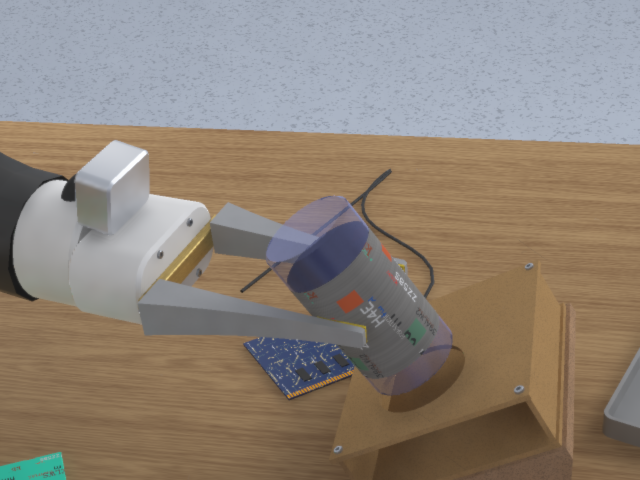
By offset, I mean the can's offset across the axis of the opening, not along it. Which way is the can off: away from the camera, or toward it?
toward
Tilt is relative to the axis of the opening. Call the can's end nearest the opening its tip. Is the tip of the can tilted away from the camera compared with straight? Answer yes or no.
yes
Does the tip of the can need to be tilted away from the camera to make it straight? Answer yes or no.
no
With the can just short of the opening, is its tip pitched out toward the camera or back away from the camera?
Back away from the camera
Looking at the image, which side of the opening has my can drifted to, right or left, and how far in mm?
Right, 2 mm
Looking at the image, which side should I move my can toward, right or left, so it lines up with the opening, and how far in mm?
Left, 2 mm
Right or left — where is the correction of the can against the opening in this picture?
Left
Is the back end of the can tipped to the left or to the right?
left
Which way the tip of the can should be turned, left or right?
It should be turned to the left.
